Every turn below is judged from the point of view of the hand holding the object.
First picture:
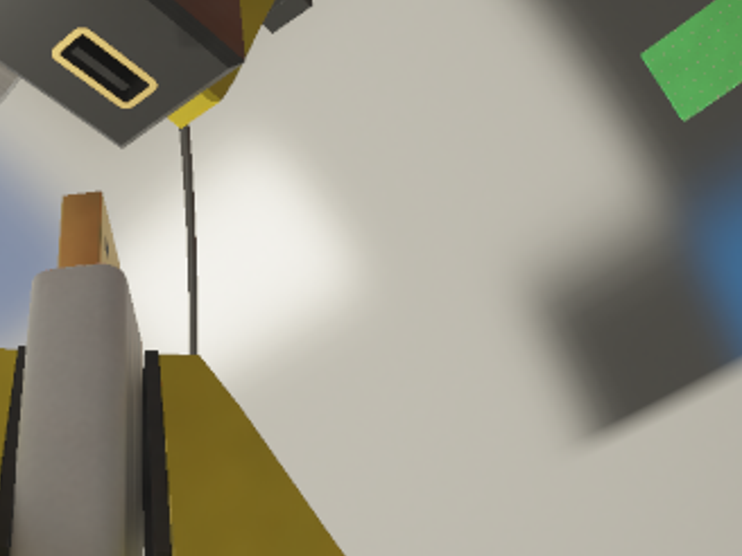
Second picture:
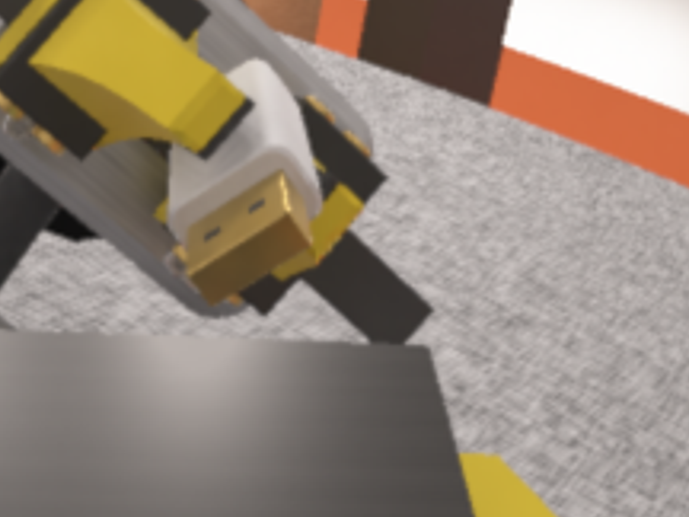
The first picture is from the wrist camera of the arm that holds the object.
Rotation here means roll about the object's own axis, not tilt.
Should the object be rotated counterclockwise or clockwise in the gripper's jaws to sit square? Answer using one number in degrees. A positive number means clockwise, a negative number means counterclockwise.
12
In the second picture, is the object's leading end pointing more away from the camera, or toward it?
Toward
